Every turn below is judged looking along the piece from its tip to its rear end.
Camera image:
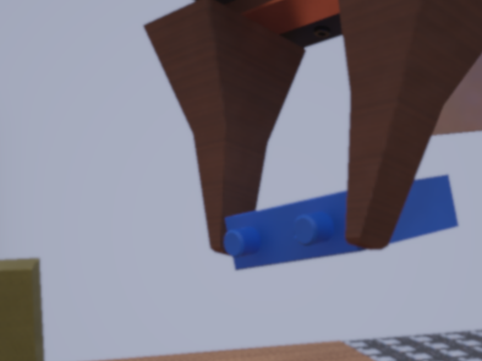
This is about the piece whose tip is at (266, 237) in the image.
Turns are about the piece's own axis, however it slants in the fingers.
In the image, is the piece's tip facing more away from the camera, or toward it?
toward

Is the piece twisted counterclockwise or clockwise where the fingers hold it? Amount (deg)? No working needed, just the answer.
counterclockwise, 4°
